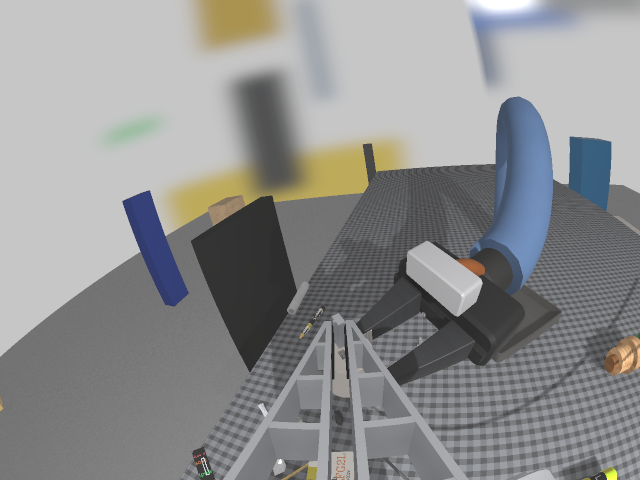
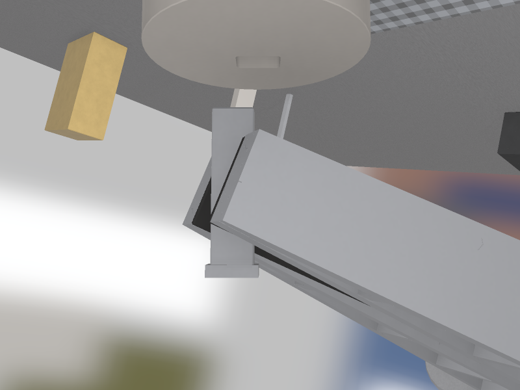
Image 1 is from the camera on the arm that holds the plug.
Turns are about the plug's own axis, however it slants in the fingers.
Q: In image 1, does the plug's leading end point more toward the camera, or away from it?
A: Away

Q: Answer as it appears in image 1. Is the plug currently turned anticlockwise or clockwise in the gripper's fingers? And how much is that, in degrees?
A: 28° anticlockwise

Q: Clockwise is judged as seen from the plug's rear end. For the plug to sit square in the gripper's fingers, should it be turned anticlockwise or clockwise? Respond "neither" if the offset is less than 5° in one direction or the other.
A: Clockwise

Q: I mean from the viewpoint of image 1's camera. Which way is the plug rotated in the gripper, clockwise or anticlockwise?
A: Anticlockwise

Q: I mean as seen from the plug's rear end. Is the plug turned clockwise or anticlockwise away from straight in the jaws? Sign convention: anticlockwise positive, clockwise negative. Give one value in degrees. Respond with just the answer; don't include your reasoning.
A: +28
